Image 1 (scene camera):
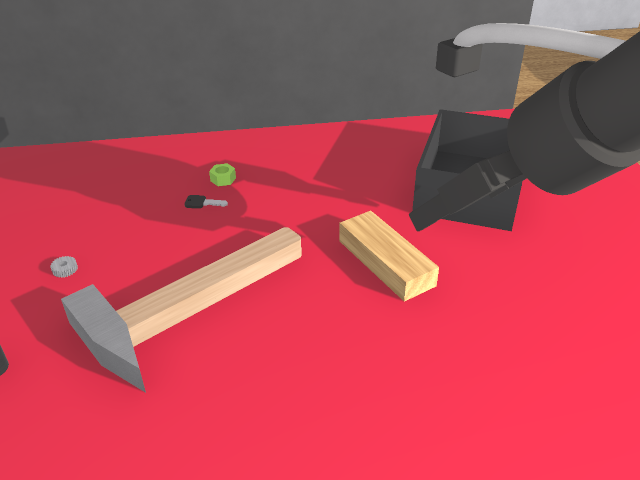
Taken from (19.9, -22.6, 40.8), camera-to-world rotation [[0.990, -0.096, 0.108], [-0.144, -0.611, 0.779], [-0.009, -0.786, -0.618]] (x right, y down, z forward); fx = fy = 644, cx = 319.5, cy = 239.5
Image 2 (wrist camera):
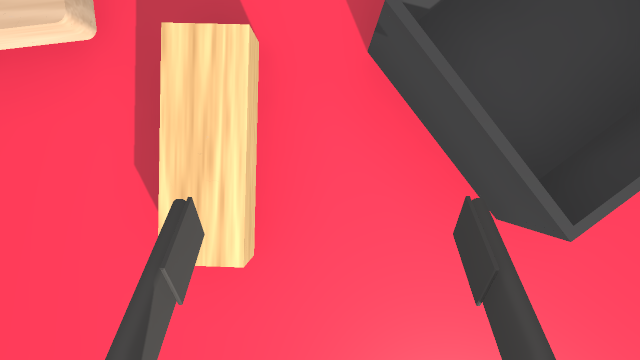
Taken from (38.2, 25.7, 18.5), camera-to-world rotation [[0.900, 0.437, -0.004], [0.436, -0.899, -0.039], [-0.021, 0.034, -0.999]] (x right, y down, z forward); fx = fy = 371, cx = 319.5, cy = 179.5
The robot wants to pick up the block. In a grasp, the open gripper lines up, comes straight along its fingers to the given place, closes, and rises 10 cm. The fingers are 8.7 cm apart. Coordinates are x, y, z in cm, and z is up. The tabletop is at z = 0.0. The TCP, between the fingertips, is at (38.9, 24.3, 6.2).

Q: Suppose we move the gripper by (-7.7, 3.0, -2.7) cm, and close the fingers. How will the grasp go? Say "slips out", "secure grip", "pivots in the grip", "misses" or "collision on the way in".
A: misses
